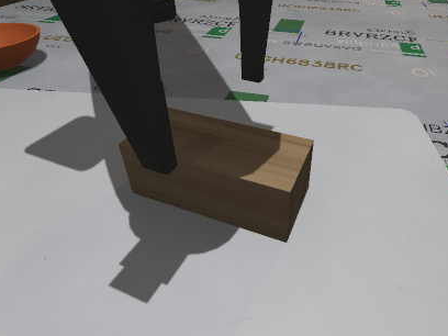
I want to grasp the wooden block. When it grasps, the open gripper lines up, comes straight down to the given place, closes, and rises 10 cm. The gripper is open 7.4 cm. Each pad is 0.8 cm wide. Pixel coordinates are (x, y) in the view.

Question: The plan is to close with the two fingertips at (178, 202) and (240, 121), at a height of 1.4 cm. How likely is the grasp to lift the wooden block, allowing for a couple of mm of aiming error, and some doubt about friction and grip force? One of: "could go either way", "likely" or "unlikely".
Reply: likely
